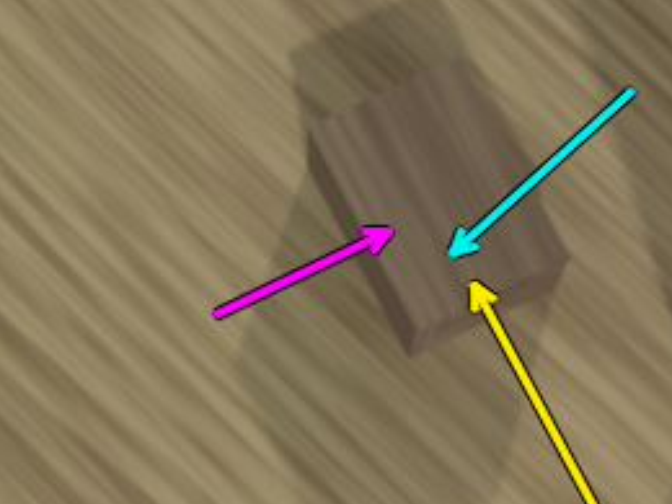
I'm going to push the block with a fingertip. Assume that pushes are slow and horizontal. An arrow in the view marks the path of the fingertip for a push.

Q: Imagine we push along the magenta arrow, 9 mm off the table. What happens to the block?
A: It slides along with almost no turn.

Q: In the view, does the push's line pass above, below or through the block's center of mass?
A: Through it

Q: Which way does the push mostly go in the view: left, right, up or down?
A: right

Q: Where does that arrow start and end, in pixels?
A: From (217, 313) to (387, 232)
